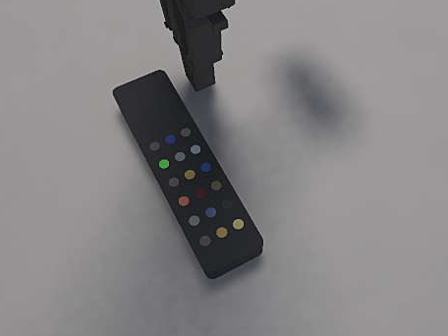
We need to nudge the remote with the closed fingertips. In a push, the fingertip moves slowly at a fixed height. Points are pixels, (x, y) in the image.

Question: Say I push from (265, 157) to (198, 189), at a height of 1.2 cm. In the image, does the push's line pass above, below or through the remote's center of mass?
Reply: Below it

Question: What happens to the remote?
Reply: It slides, and turns clockwise by about 20° (seen from above).
